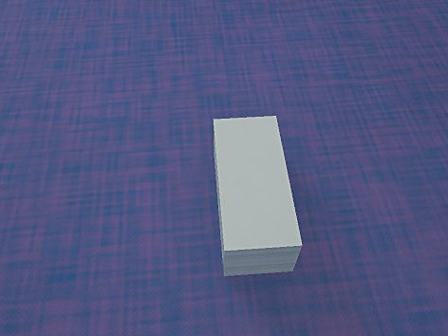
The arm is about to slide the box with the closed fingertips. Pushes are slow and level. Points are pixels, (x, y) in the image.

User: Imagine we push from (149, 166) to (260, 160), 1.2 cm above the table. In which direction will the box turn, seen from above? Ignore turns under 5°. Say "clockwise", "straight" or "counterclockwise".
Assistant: clockwise
